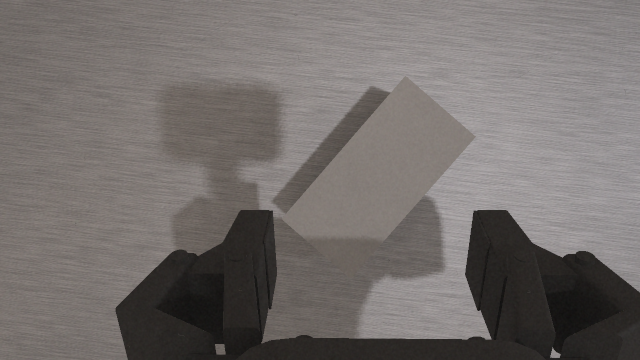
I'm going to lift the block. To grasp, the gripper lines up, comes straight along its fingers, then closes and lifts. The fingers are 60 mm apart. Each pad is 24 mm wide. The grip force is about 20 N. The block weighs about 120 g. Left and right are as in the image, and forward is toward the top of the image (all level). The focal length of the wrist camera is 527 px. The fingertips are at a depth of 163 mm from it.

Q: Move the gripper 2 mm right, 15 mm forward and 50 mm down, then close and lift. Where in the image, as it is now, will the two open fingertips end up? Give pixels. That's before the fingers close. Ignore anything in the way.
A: (295, 187) and (444, 186)

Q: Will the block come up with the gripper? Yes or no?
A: No

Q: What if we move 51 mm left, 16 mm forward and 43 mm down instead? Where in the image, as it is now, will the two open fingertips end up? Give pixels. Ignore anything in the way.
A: (159, 184) and (310, 184)

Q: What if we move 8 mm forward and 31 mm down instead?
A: (285, 206) and (448, 206)
